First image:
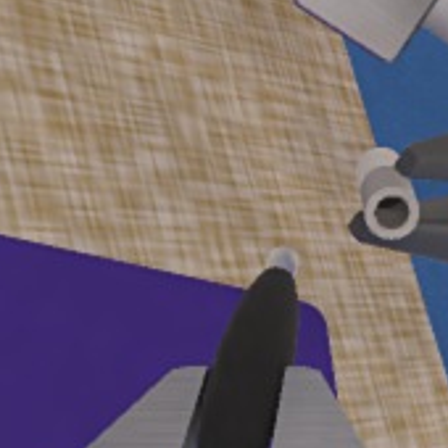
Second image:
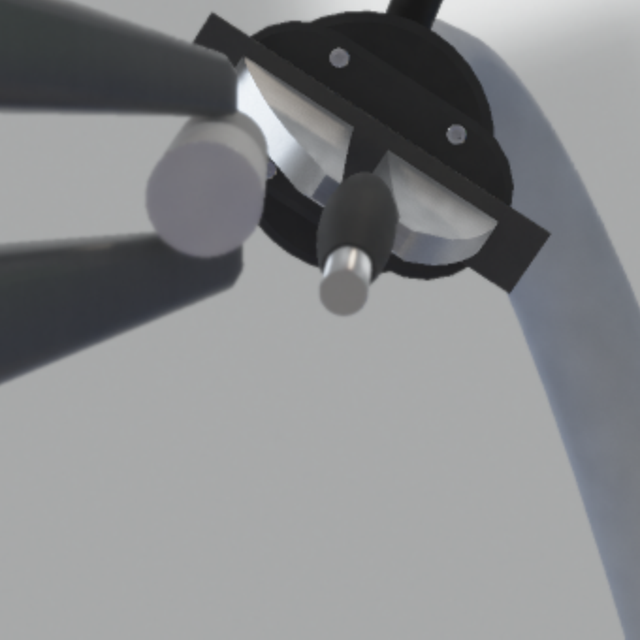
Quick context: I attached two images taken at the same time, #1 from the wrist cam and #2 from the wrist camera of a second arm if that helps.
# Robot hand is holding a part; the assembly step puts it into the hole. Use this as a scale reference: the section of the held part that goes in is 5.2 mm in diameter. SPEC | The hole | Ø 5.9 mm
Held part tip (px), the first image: [283, 260]
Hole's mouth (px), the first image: [392, 213]
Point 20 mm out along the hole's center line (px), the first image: [404, 256]
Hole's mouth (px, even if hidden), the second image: [221, 153]
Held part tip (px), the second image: [343, 292]
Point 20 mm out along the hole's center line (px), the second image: [231, 127]
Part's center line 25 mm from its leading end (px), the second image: [353, 244]
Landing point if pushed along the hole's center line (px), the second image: [345, 304]
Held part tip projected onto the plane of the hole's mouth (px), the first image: [283, 251]

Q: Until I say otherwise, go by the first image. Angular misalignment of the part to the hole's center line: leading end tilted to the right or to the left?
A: Right

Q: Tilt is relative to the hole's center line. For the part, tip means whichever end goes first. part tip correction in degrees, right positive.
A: -5

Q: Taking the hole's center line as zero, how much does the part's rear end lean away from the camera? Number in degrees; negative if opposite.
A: -3

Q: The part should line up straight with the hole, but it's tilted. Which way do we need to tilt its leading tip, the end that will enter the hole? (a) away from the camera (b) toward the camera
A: b

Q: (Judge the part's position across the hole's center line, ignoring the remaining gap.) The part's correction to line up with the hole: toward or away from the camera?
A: Toward

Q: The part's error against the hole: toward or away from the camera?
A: Away

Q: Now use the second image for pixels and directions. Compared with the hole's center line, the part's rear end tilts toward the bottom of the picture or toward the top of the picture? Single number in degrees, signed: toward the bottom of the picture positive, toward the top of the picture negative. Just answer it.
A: 1
